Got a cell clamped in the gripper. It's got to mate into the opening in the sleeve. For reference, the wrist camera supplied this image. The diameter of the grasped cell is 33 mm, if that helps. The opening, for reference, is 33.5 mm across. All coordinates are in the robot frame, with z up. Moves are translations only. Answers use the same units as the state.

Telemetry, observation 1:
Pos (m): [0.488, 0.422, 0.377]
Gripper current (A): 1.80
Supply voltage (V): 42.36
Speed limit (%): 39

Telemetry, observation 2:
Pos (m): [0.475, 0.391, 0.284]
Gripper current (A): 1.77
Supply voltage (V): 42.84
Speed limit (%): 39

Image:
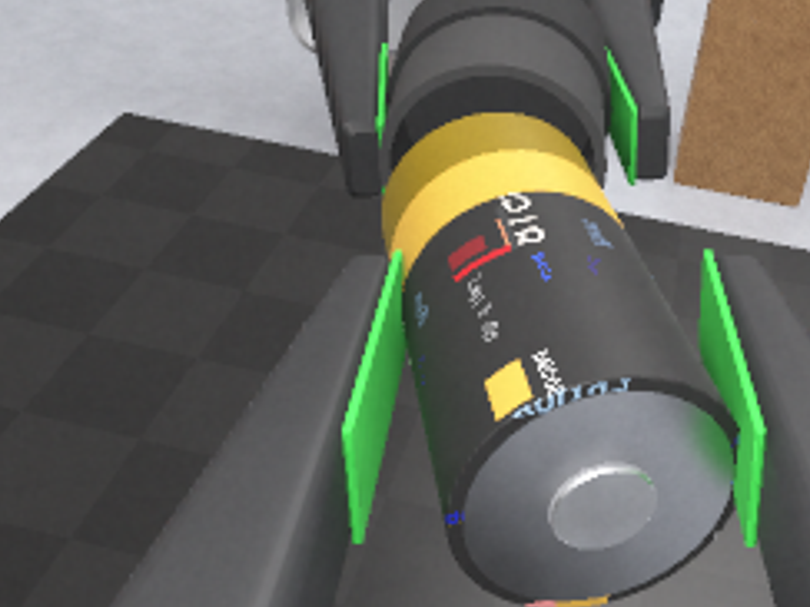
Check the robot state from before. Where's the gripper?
[0.475, 0.391, 0.284]
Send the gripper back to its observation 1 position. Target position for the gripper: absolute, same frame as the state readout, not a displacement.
[0.488, 0.422, 0.377]
